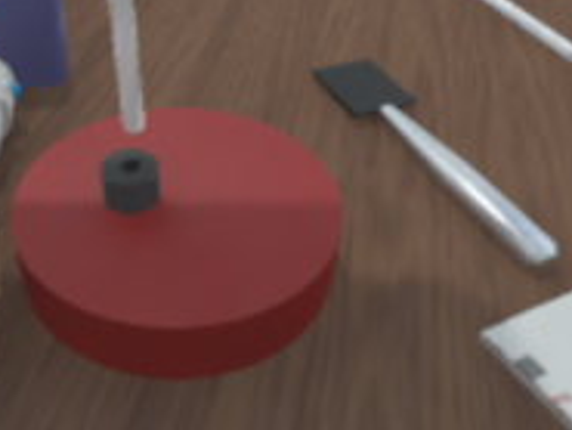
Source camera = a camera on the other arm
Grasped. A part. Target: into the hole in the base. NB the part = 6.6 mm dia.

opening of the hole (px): (129, 165)
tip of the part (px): (133, 126)
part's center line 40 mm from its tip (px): (122, 12)
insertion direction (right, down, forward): [0.03, 0.77, 0.64]
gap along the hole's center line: 10.4 mm
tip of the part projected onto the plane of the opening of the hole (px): (135, 152)

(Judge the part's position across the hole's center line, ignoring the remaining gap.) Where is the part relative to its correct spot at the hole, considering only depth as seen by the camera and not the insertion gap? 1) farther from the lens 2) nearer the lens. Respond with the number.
1

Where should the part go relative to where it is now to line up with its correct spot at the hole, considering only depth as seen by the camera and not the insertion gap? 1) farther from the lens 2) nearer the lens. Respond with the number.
2

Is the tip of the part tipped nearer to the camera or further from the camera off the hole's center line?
further

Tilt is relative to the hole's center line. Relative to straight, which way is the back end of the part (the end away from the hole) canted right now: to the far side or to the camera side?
Camera side
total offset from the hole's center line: 6.8 mm
